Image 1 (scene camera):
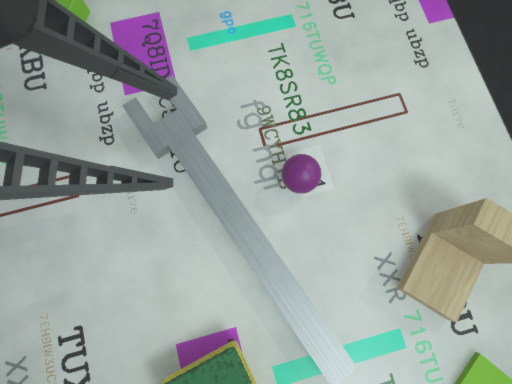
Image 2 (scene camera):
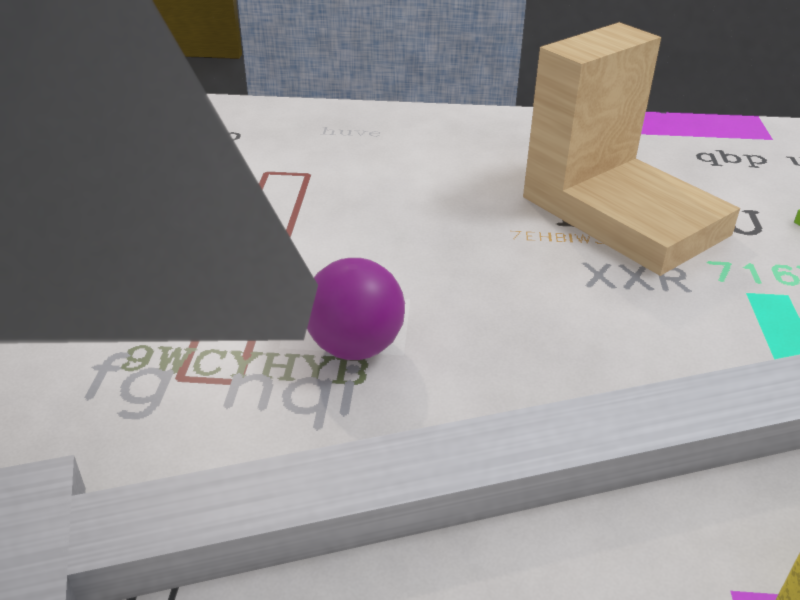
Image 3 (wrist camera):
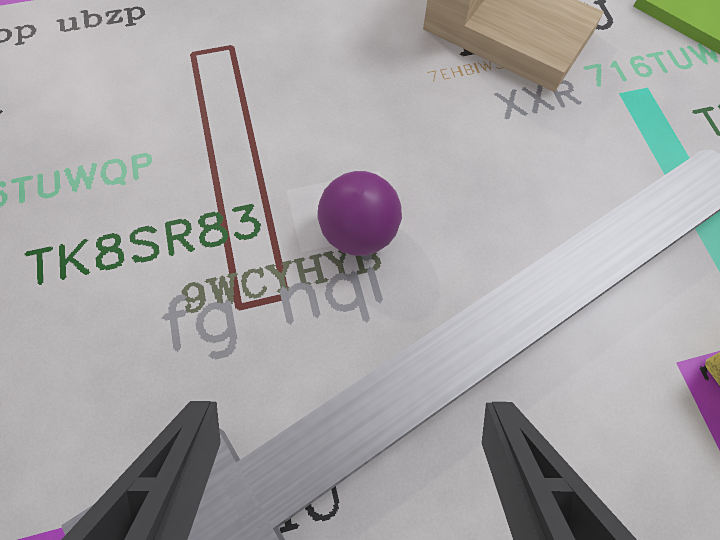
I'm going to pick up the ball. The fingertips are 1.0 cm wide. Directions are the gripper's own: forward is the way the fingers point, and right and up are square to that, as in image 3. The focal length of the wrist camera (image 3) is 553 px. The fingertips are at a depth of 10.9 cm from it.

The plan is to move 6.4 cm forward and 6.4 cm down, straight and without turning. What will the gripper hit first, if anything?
The wrench

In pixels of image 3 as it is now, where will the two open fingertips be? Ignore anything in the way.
[276, 461] and [426, 461]

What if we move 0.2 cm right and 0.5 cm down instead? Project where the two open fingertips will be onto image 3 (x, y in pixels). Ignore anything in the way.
[230, 443] and [489, 443]

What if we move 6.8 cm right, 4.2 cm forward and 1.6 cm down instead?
[501, 376] and [685, 377]

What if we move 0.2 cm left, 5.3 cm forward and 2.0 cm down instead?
[258, 369] and [432, 369]
